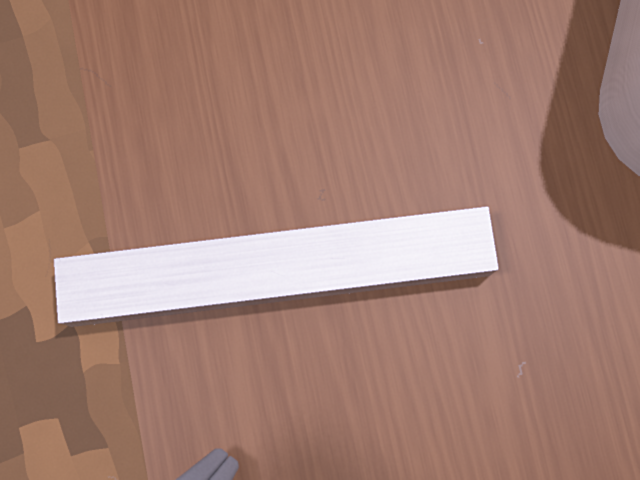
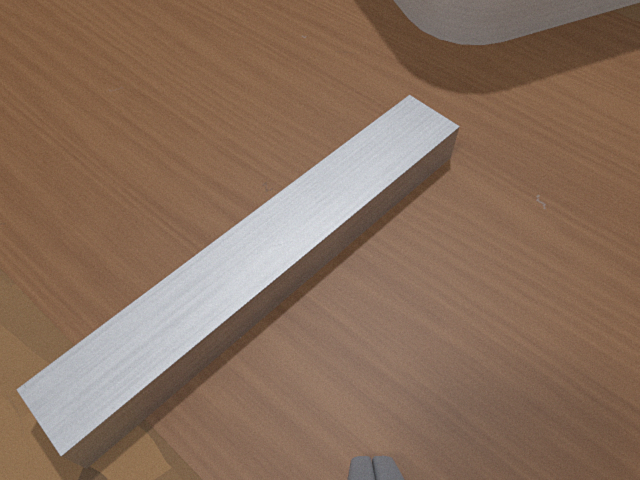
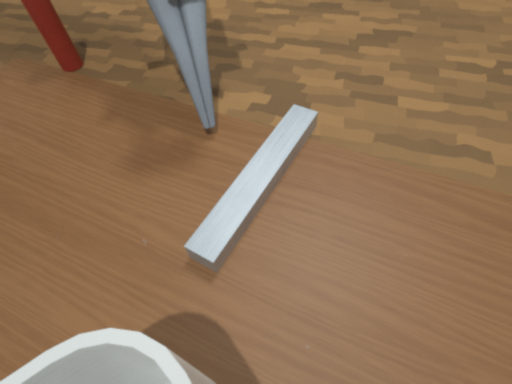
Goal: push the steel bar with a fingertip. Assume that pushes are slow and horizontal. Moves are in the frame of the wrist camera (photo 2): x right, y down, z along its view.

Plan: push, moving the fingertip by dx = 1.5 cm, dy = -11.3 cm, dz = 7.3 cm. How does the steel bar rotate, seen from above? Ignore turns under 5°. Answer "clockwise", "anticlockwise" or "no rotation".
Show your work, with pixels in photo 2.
The push goes from (371, 466) to (392, 80).
In photo 2, it goes mostly up.
The center of mass is at (273, 252).
The push's line passes right of the center of mass.
Pushing up, right of the center of mass, turns it counterclockwise.
Answer: anticlockwise
